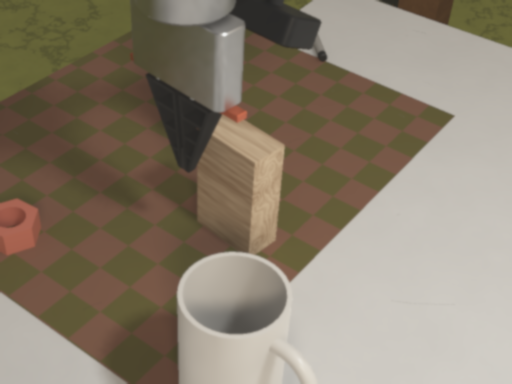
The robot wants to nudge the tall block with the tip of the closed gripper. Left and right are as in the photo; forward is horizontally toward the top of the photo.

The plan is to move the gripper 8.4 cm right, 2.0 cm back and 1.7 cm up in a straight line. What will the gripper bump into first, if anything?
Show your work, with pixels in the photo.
Path of the gripper's tip: [186, 167] to [300, 172]
Height above the table: 7.3 cm to 8.9 cm
After 2.7 cm, a finger hits the tall block at [239, 152].
Answer: The tall block
